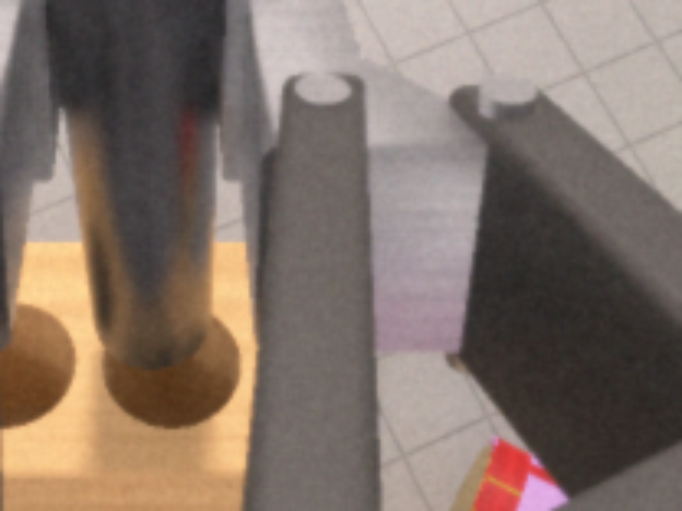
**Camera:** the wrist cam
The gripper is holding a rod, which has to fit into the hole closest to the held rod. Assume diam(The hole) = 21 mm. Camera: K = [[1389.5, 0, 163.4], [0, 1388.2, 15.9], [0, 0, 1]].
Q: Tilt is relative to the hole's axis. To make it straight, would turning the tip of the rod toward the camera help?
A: Yes
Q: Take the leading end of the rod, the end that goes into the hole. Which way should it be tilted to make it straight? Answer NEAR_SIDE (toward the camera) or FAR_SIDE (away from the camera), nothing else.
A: NEAR_SIDE
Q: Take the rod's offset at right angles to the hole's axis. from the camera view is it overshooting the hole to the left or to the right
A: to the left
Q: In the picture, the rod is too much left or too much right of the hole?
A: Too much left
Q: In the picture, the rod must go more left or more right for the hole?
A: More right
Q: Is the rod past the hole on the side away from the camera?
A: Yes
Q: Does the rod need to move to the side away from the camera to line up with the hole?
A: No
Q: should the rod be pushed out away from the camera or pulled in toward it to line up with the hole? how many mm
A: pulled in toward the camera, 4 mm
